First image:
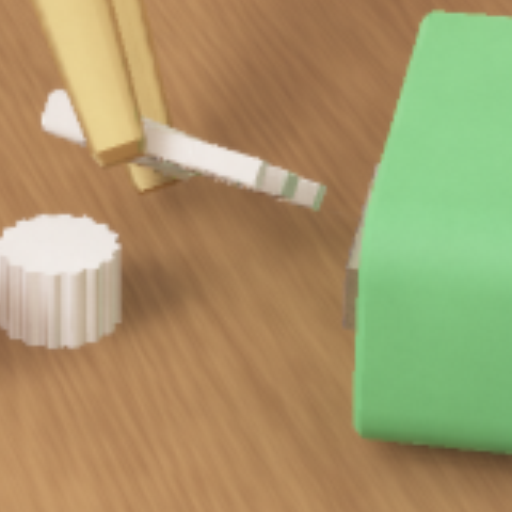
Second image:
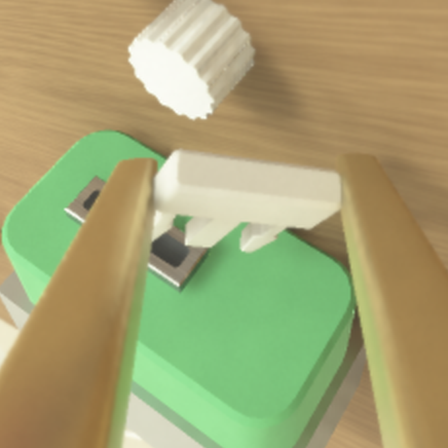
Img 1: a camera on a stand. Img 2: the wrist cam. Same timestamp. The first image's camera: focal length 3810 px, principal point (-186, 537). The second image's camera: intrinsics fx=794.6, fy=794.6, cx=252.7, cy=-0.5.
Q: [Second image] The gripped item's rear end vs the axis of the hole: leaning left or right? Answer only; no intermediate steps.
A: right

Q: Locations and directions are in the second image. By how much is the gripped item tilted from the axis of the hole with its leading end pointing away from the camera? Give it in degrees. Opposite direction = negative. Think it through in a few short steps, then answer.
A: Leading end at (197, 236)
30 mm back along its center line: (242, 196)
If it were straight, that would be at (188, 159)
The difference has a component of 40.5 px toward the camera
At about 4.76 px/mm, that's 40.5 / 4.76 = 8.5 mm
Its rear end leans asin(8.5 / 30) = 16° that way, so its leading end points away from the camera
Answer: 16

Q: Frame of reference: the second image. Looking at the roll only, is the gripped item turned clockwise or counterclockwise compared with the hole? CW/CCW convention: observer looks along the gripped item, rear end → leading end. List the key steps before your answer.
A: Across its leading end, its midline runs from (140, 230) to (253, 242)
Matched to the hole, that would run from (153, 198) to (242, 275)
So it's rolled about 35° counterclockwise
Answer: counterclockwise

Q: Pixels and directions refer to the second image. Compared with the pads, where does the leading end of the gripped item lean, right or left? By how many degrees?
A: left, 19°

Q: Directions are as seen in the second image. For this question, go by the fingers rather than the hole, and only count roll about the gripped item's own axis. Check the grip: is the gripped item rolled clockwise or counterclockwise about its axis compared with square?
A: clockwise

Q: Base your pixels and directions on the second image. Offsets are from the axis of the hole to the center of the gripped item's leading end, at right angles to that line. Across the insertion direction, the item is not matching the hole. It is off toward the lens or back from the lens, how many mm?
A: Toward the lens, 13.1 mm.
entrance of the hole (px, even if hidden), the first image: (359, 244)
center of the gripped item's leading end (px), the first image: (290, 186)
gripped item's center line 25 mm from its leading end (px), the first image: (163, 147)
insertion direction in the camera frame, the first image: [0.97, 0.11, -0.24]
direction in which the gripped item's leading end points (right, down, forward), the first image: [0.79, 0.31, -0.53]
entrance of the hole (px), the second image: (135, 227)
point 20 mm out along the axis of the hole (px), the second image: (124, 182)
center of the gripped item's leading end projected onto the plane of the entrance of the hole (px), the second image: (201, 265)
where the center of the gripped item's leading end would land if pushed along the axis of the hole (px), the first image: (375, 193)
